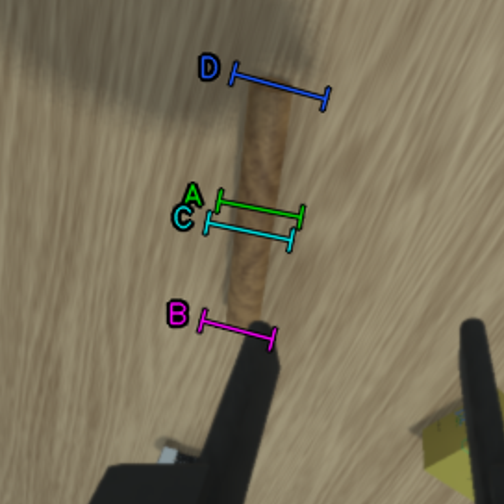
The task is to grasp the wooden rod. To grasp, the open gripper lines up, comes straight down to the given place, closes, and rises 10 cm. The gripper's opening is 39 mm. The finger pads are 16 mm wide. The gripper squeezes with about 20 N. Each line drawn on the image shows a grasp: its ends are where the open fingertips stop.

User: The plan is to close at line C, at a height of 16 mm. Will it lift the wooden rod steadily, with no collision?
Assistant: No
